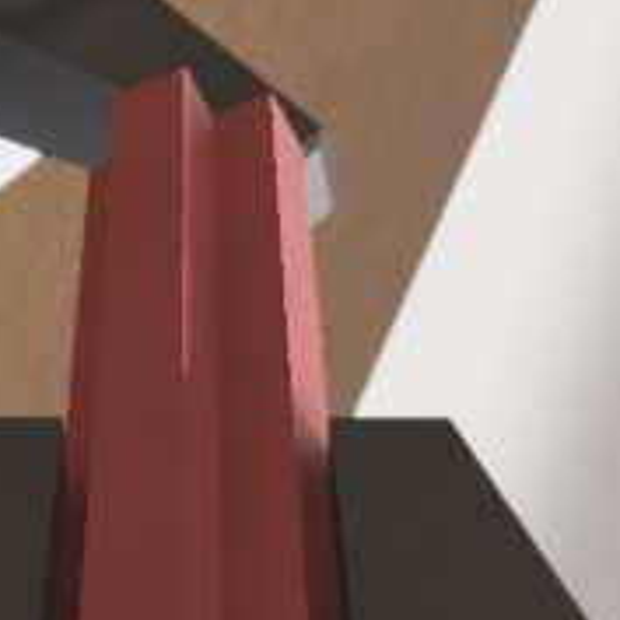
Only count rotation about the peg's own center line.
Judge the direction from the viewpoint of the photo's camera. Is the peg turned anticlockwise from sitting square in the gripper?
yes
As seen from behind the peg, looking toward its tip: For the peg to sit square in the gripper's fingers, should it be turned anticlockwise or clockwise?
clockwise
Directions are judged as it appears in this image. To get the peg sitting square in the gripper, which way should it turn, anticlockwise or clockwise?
clockwise
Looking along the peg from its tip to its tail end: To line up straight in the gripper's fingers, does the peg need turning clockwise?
no
